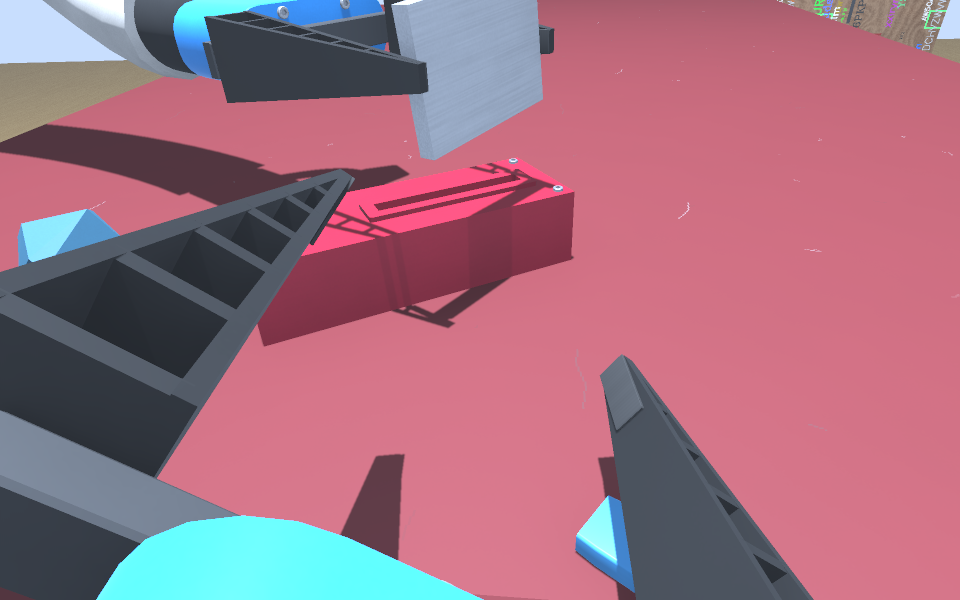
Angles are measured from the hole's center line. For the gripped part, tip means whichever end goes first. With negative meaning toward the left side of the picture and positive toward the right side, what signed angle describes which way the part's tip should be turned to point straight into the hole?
-5°
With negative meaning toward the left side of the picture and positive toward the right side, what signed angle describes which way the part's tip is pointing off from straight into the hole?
+5°
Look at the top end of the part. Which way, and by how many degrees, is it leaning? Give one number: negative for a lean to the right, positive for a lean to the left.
+5°
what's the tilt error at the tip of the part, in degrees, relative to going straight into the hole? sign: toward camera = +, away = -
-3°
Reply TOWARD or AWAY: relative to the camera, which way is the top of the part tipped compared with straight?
TOWARD
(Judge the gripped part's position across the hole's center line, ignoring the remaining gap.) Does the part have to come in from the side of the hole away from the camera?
No
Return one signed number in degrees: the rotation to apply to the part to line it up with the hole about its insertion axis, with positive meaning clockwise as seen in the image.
26
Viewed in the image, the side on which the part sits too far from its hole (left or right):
Right
